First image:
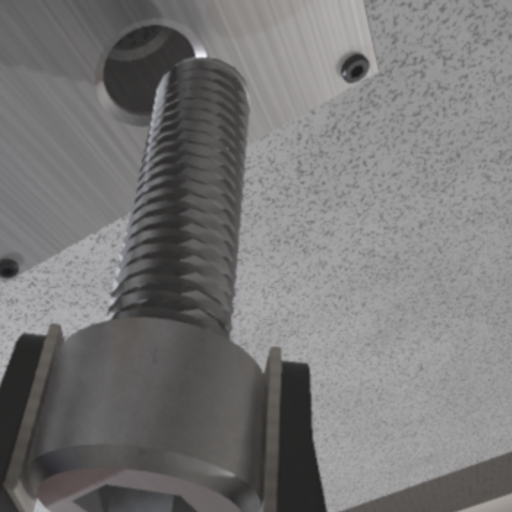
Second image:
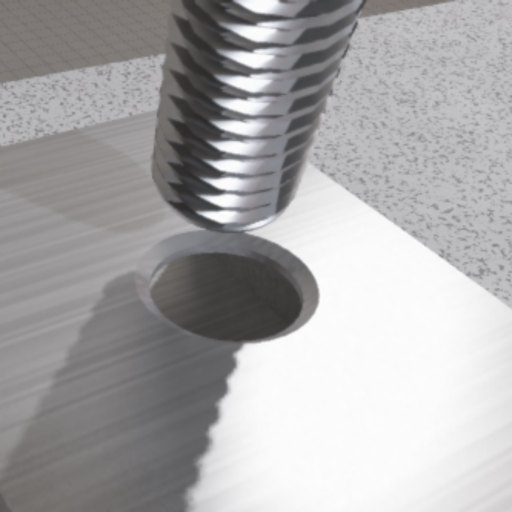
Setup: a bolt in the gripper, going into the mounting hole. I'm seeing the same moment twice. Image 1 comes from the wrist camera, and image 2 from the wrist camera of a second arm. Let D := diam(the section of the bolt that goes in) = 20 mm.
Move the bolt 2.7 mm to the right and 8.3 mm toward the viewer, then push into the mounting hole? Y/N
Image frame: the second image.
No. Swing the bolt's rear end 3 degrees to the left and 20 degrees away from the viewer, pivoting on its tip. Then make that move, and slide it straight in.
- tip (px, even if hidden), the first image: x=203, y=99
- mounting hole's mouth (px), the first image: x=151, y=76
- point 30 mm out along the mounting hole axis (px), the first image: x=184, y=169
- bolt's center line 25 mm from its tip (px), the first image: x=191, y=180
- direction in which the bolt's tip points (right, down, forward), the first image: [0.12, -0.84, 0.54]
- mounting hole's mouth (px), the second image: x=227, y=282
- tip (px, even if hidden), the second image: x=223, y=175
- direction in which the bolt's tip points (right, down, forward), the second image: [-0.08, 0.43, 0.90]
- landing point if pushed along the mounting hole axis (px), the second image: x=213, y=244
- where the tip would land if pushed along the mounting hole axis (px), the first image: x=191, y=69
